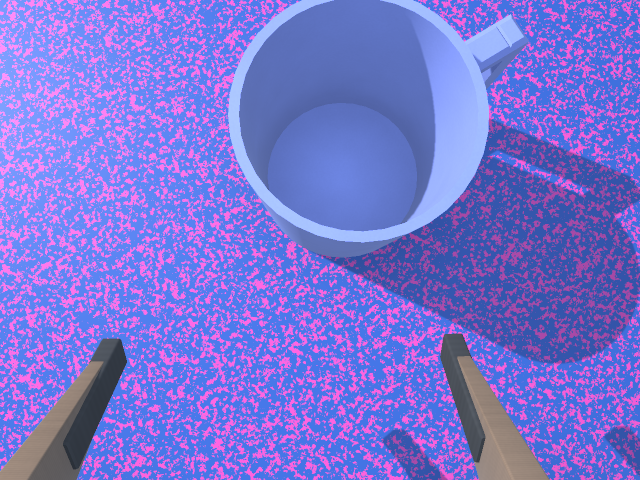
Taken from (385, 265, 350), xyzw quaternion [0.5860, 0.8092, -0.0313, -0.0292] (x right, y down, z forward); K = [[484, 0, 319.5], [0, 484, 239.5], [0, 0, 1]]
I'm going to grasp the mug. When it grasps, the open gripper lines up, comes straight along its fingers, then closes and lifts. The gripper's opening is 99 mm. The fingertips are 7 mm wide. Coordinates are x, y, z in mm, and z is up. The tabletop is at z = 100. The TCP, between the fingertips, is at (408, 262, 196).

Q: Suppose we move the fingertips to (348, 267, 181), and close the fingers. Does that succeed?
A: Yes
